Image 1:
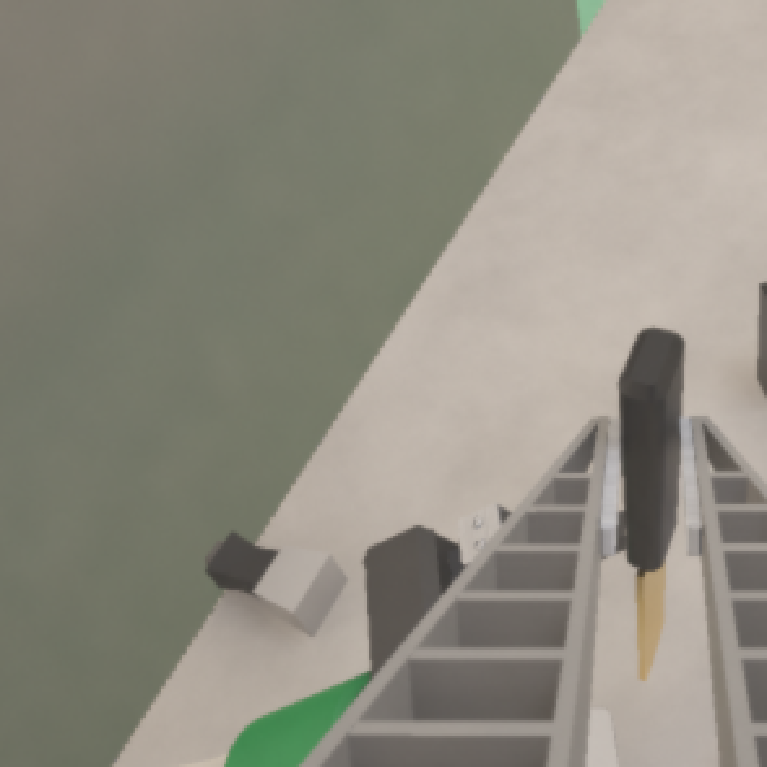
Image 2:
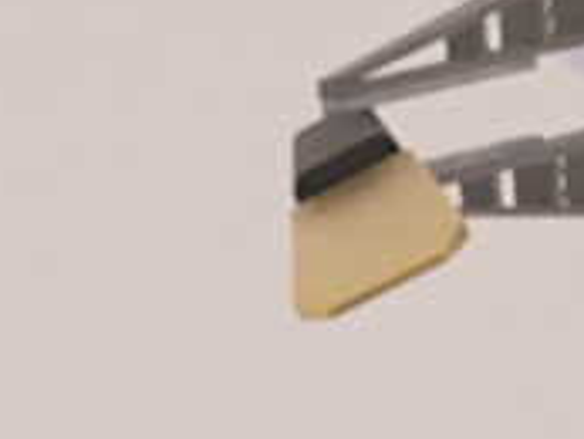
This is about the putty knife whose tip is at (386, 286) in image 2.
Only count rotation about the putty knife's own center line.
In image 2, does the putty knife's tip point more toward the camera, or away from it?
toward
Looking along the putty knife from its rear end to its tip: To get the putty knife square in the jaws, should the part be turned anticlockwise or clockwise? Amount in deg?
18 deg anticlockwise
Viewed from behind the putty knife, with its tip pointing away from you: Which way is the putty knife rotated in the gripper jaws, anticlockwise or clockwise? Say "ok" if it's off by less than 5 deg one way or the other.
clockwise
